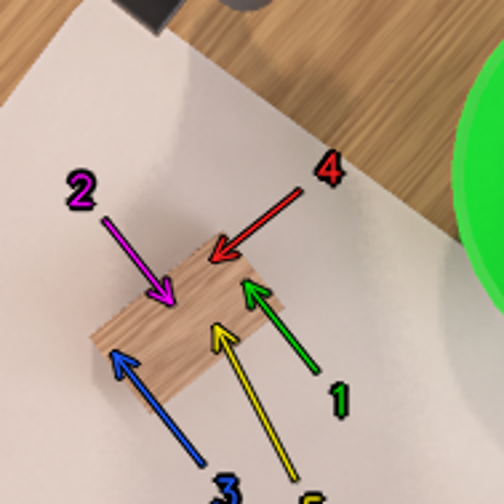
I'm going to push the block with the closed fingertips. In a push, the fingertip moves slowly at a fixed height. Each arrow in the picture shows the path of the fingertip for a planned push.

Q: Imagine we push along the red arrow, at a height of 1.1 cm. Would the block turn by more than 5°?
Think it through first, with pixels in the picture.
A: The push goes from (299, 191) to (213, 259).
In the picture, it goes mostly left.
The center of mass is at (185, 321).
The push's line passes above the center of mass.
Pushing left, above the center of mass, turns it counterclockwise.
Answer: Yes.
